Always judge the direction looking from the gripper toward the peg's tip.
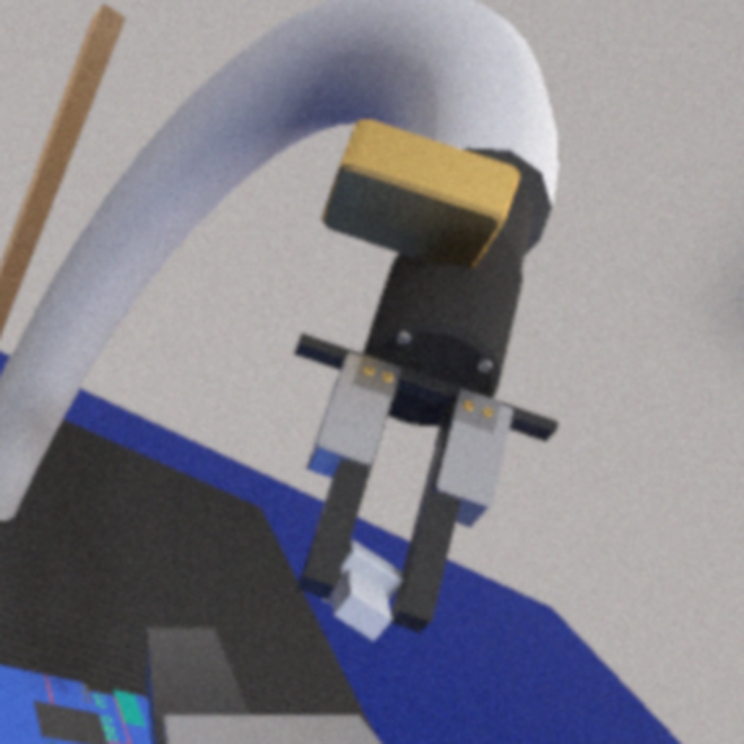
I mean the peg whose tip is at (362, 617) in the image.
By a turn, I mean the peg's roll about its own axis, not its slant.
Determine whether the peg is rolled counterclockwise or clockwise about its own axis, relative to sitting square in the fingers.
counterclockwise
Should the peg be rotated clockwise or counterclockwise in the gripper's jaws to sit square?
clockwise
